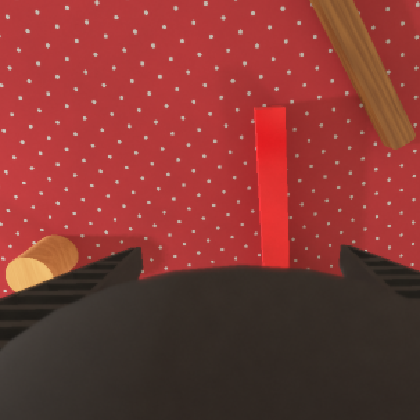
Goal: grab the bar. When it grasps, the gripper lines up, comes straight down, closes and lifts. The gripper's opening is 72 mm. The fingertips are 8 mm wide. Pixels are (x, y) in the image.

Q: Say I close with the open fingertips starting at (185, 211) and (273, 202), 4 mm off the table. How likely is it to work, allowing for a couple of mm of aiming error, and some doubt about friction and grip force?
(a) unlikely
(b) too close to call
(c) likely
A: a
